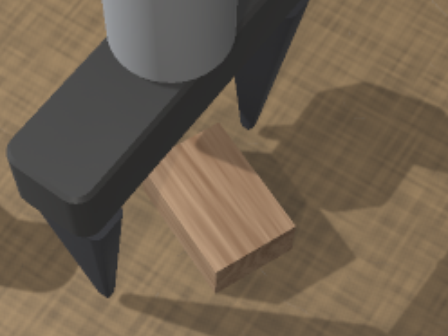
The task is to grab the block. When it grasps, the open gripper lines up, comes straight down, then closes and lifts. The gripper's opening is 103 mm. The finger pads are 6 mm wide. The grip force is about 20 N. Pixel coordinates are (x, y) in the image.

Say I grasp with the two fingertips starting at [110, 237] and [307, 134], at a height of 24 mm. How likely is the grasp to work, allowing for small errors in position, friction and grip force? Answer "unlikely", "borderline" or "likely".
borderline
